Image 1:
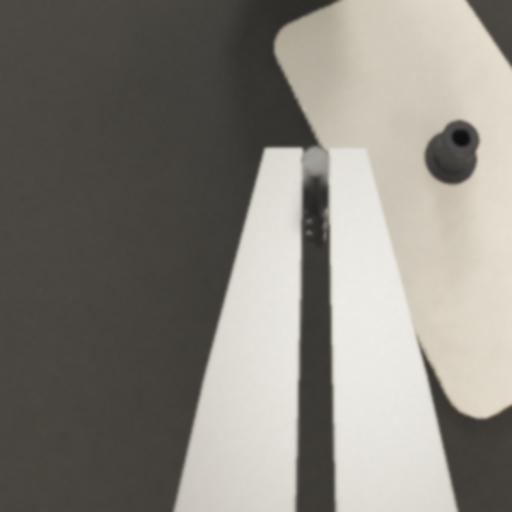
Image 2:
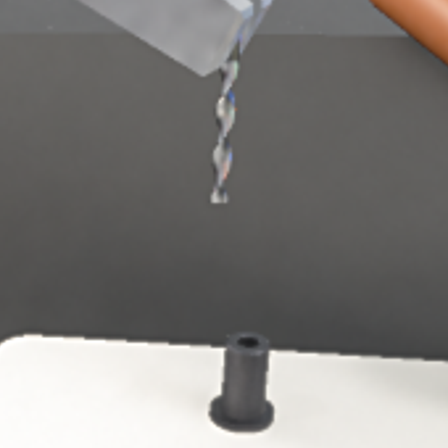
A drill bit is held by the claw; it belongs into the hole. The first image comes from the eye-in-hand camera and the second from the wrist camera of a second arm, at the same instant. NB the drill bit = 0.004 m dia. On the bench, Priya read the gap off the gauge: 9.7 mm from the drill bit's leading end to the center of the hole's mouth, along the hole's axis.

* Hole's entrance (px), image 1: (461, 137)
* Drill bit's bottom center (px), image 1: (315, 239)
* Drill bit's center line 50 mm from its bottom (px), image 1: (315, 167)
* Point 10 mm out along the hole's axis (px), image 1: (469, 122)
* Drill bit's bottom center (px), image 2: (218, 201)
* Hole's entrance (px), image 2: (248, 341)
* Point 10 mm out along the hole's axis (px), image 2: (252, 293)
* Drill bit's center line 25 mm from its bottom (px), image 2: (227, 83)
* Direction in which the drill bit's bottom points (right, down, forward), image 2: [-0.11, 0.85, 0.51]
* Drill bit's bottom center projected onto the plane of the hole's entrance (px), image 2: (214, 245)
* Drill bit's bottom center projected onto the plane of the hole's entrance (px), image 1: (315, 248)
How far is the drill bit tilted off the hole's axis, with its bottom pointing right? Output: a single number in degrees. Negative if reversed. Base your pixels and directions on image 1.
0
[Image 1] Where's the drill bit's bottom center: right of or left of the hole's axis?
Left
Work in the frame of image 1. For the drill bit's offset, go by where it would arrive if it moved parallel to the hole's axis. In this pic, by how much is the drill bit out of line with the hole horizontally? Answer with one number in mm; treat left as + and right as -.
+32.0 mm
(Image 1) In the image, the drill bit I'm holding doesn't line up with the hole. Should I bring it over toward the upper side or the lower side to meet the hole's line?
upper
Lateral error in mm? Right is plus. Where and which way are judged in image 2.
-8.0 mm
